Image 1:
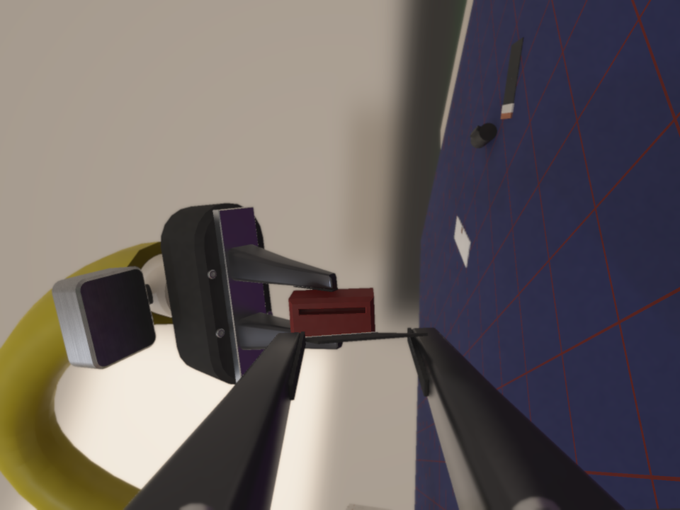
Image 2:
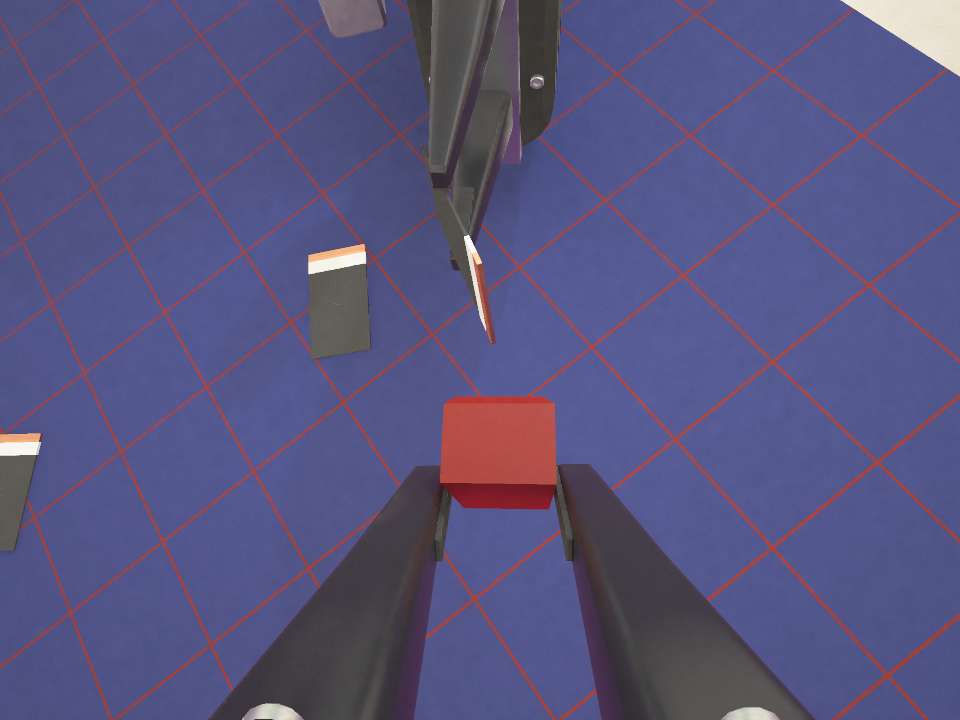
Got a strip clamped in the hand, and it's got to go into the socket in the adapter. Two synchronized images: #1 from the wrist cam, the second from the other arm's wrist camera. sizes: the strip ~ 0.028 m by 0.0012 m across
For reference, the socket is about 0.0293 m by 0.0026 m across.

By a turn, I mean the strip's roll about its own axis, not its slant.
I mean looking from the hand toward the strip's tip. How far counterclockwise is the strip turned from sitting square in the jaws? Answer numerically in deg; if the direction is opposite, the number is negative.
2

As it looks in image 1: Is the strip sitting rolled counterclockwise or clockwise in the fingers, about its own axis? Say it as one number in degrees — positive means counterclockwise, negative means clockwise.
2

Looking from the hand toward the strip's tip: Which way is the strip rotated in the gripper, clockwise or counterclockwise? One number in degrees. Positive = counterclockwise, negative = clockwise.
2
